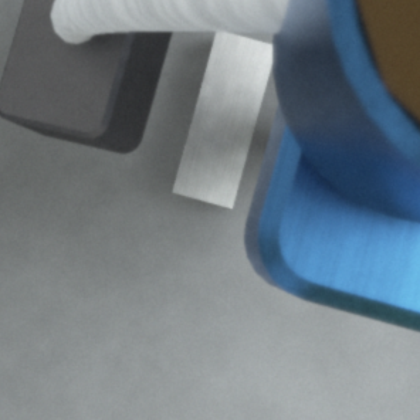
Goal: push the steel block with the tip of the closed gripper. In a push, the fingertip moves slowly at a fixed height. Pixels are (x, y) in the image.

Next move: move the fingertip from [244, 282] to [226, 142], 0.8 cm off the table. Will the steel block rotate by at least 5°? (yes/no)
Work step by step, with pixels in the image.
In the image, it goes mostly up.
The center of mass is at [223, 121].
The push's line passes through the center of mass.
Pushing up, through the center of mass, slides it with almost no turn.
Answer: no
